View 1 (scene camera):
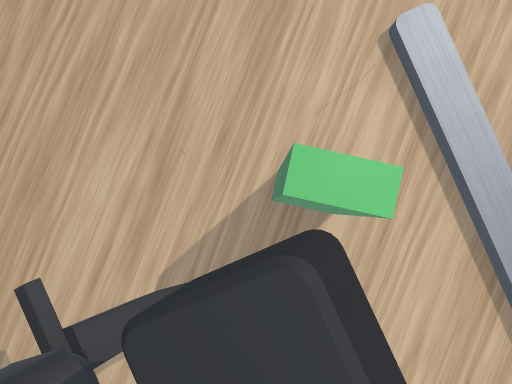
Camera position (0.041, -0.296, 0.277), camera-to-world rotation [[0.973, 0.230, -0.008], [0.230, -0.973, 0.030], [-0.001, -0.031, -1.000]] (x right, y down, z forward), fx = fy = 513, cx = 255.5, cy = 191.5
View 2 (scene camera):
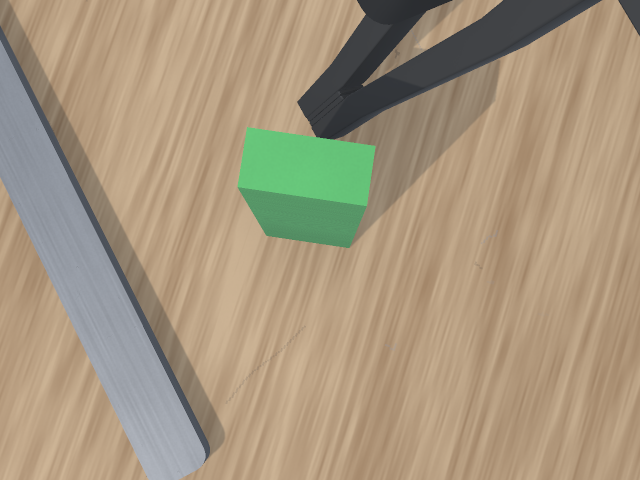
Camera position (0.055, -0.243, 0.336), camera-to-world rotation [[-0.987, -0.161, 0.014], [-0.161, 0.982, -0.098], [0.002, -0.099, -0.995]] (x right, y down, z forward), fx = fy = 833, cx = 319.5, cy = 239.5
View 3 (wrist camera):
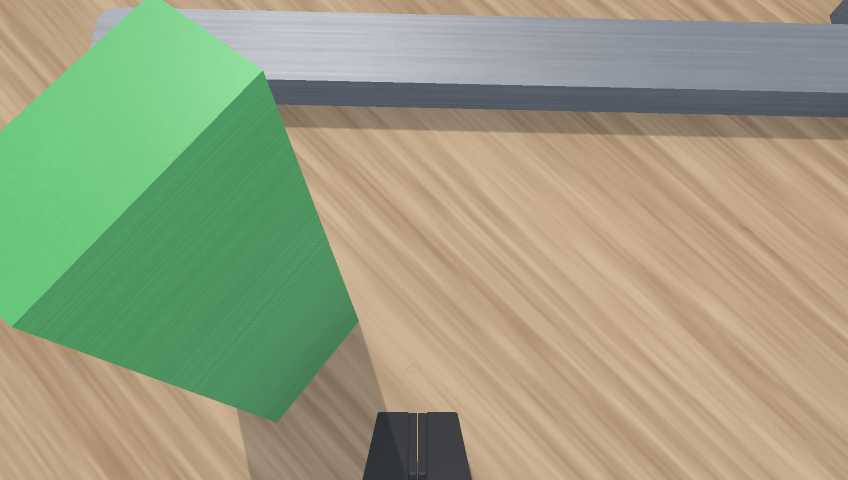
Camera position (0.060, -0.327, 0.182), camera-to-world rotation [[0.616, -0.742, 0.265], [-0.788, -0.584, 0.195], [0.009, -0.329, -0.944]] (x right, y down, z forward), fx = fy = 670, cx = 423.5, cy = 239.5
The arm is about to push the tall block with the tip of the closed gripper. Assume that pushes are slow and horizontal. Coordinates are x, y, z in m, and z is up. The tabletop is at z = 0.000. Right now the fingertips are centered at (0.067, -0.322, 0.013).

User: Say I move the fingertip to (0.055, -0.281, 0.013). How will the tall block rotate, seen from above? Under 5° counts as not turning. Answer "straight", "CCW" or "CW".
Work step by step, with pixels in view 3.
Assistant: The push goes from (417, 437) to (258, 371).
In view 3, it goes mostly left.
The center of mass is at (240, 296). Projected to the push's height, it's at (287, 344).
The push's line passes below the center of mass.
Pushing left, below the center of mass, turns it clockwise.
Answer: CW
